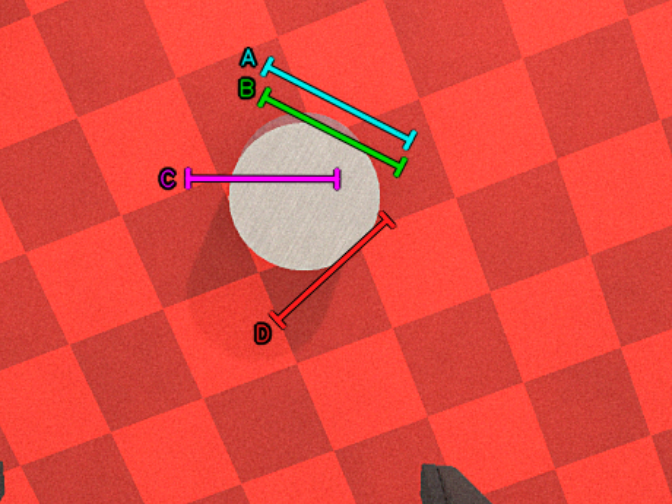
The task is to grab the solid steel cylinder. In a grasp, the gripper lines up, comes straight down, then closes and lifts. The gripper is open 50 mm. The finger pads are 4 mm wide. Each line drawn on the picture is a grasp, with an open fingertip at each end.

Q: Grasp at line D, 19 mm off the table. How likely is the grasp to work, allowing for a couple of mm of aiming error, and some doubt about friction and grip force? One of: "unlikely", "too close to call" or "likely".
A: unlikely
